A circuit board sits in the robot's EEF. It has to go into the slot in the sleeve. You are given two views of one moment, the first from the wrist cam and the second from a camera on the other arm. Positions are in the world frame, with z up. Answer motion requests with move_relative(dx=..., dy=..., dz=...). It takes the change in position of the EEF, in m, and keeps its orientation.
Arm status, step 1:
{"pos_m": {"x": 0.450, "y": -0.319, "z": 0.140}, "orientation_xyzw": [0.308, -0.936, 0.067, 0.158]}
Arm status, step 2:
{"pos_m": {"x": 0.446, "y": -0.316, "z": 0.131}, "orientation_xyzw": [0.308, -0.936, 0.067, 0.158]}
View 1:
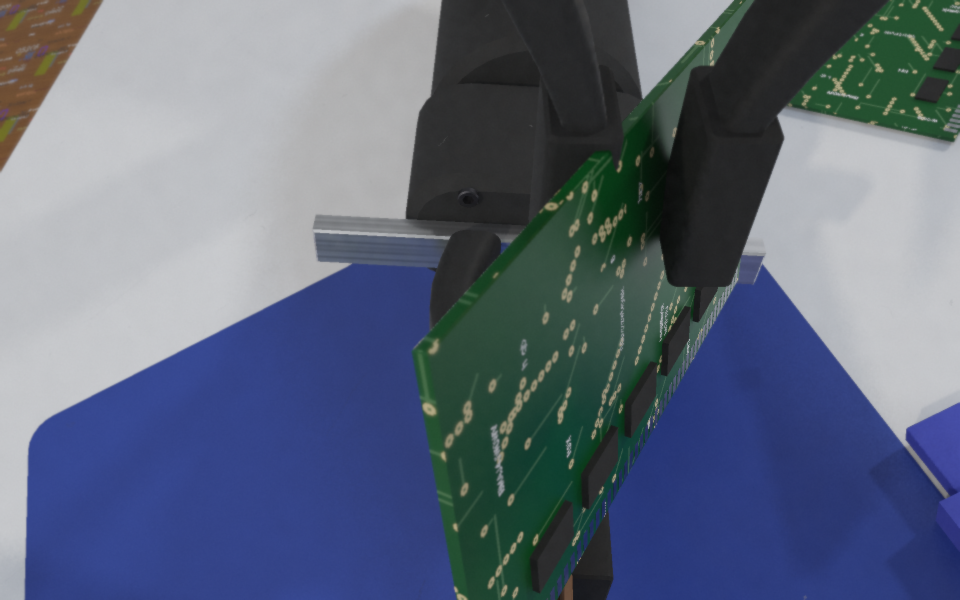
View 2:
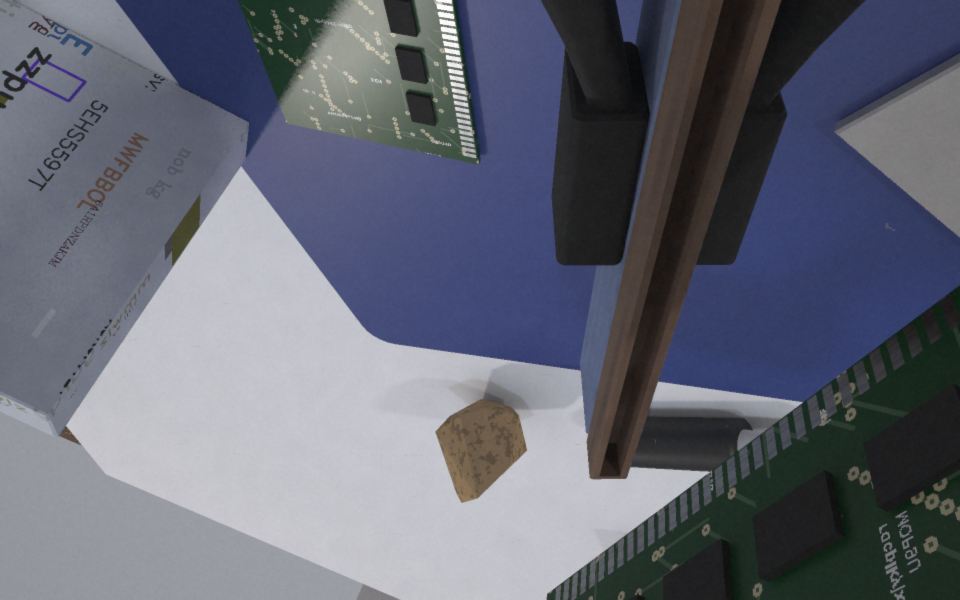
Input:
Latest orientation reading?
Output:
[0.308, -0.936, 0.067, 0.158]
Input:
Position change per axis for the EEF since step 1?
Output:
{"x": -0.004, "y": 0.003, "z": -0.009}
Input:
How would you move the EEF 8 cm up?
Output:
move_relative(dx=0.000, dy=0.000, dz=0.080)
